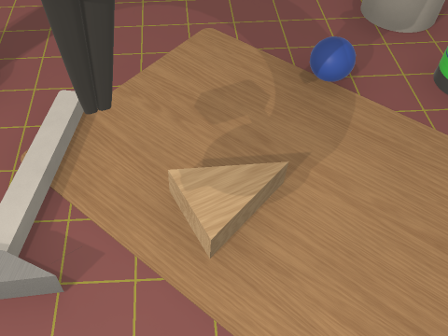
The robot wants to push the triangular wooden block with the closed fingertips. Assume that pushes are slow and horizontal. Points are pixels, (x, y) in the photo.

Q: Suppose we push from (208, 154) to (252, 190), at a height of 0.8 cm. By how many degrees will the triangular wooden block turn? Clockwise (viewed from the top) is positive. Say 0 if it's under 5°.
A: 32
